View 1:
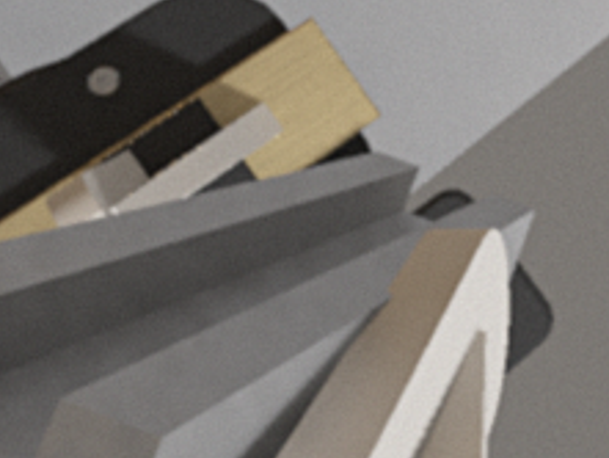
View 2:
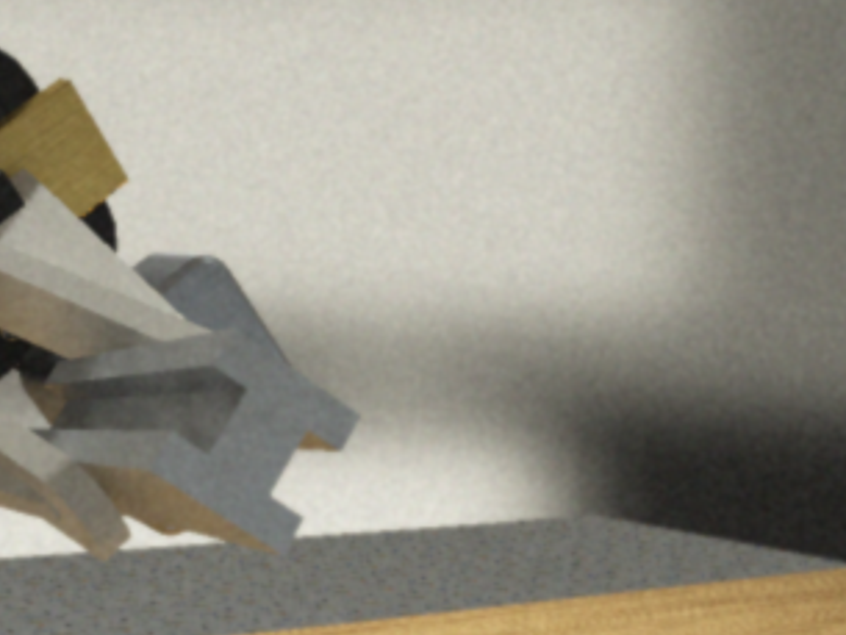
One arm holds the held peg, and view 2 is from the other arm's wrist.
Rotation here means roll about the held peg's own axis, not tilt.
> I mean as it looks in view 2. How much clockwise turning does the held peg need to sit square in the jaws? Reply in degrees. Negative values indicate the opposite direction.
19
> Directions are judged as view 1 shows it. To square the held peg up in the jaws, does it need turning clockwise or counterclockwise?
Counterclockwise
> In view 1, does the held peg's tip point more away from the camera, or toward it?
Away
